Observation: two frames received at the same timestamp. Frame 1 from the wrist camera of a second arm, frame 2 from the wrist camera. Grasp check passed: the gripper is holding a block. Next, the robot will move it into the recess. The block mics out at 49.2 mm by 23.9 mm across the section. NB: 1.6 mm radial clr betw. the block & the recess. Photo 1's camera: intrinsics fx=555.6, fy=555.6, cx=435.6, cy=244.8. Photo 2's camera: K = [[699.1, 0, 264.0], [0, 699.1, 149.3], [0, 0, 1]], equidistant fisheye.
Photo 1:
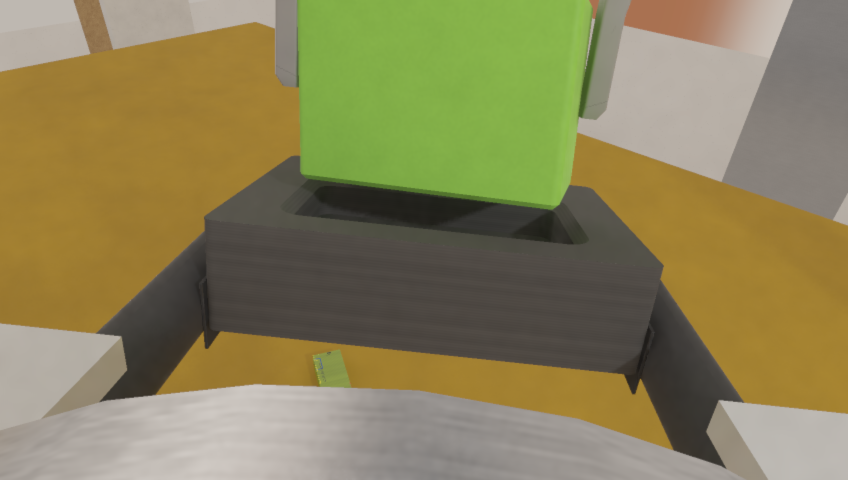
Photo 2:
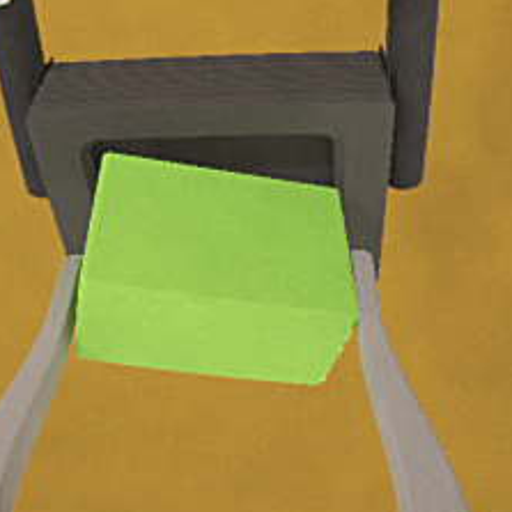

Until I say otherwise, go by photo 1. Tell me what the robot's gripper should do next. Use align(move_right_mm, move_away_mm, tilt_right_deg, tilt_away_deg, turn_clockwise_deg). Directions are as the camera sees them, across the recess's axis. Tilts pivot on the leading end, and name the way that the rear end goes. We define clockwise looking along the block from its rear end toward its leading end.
align(0.0, -0.6, 3, -2, -16)

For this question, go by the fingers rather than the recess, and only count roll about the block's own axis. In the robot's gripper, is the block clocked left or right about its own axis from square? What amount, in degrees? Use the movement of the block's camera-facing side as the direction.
left, 16°

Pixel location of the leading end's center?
(439, 182)

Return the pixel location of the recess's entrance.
(436, 205)

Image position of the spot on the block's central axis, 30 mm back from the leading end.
(448, 19)

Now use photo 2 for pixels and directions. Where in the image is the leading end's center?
(213, 209)

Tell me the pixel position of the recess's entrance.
(214, 192)

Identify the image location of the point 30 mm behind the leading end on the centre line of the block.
(212, 323)

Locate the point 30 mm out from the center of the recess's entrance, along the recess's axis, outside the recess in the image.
(204, 298)

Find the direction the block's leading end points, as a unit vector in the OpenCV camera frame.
[-0.04, -0.64, 0.77]

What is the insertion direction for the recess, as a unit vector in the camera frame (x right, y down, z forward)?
[0.01, -0.61, 0.79]

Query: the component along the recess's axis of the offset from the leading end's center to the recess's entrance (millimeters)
4.6 mm

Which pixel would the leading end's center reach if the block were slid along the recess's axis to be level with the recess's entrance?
(214, 195)

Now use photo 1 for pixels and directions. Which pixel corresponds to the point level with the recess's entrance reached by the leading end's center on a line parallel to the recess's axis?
(436, 204)

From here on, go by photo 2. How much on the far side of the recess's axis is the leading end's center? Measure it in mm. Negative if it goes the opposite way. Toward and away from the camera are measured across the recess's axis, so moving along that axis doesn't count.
0.6
